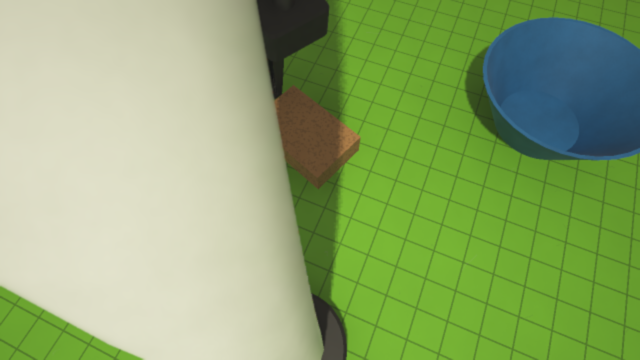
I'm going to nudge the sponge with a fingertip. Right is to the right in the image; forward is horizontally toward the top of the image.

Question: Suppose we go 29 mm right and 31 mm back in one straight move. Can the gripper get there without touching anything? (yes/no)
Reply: no
